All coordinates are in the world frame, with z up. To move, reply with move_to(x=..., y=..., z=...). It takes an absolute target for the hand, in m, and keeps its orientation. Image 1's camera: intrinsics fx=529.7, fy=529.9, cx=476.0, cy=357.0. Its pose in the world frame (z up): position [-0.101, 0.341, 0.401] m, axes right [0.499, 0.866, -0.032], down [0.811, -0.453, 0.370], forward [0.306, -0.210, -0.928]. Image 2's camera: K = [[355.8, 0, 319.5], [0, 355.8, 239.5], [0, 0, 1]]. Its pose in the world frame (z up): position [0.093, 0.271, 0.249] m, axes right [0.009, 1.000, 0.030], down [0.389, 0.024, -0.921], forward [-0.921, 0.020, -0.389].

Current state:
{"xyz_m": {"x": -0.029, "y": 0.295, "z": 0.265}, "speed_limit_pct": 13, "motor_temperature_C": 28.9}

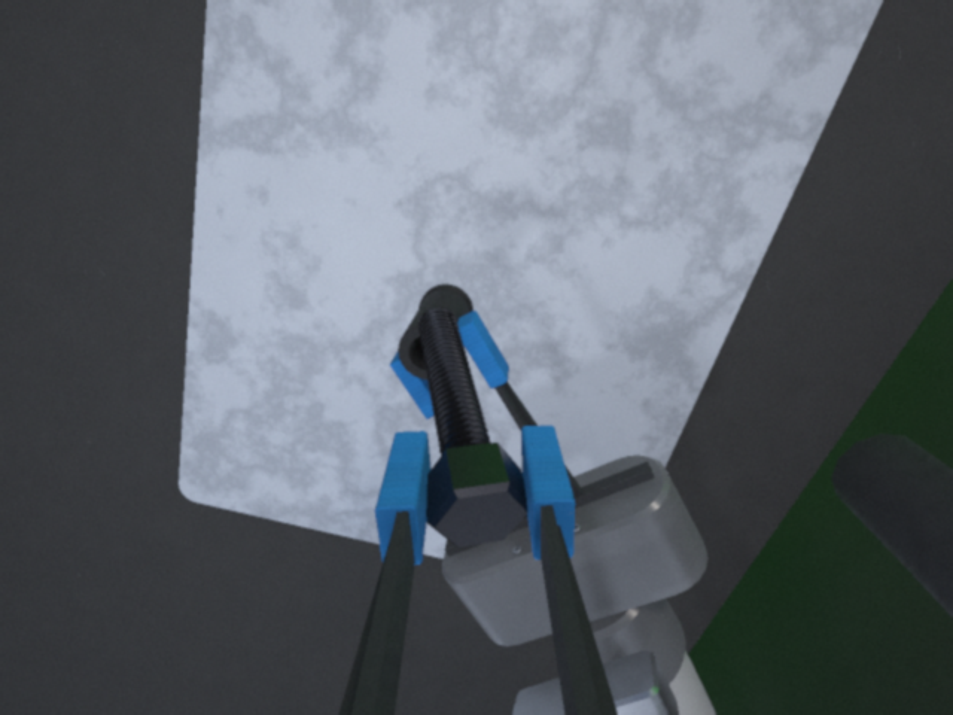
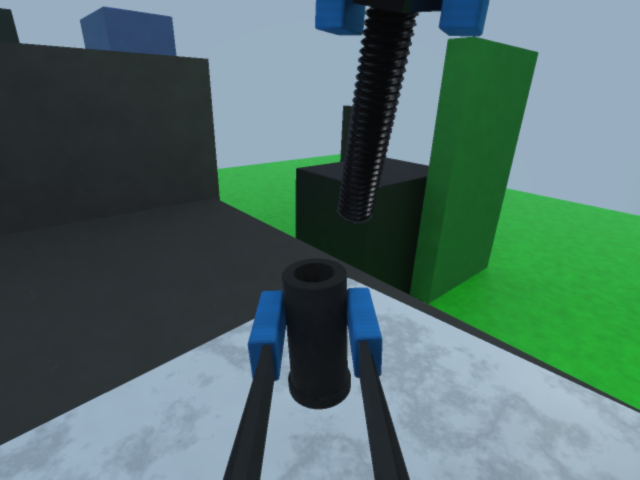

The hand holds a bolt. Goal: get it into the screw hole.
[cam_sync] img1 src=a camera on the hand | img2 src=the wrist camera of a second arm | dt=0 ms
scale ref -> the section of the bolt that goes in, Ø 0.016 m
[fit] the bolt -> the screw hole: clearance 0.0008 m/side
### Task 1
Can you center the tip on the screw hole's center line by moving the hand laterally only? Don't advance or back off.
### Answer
move_to(x=-0.014, y=0.276, z=0.264)
